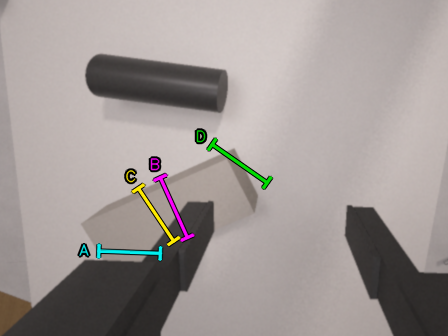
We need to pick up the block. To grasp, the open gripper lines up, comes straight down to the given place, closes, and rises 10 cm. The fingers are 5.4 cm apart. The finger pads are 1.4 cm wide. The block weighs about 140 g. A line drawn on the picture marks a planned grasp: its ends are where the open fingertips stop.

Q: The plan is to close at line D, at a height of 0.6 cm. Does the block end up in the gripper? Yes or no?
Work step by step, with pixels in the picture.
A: Open fingertips: (212, 144) and (267, 182)
Way in: clear.
The fingers overlap it by 2.2 cm from their tips.
They meet a corner or a slope.
That's too steep for friction to hold.
Answer: No
